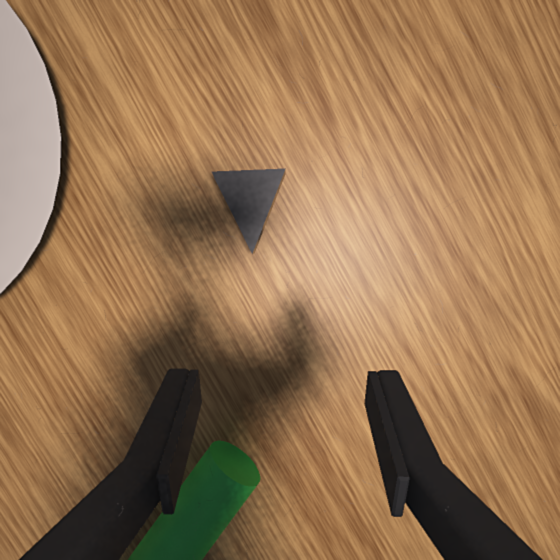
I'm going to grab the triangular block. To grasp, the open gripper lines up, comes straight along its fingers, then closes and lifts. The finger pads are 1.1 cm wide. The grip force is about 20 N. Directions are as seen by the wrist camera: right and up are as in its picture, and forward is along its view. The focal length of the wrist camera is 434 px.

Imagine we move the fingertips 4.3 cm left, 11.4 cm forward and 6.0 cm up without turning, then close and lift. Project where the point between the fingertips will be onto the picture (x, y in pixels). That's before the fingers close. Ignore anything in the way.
(200, 220)

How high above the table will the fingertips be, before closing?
1.2 cm

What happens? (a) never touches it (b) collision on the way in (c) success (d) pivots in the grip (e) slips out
b
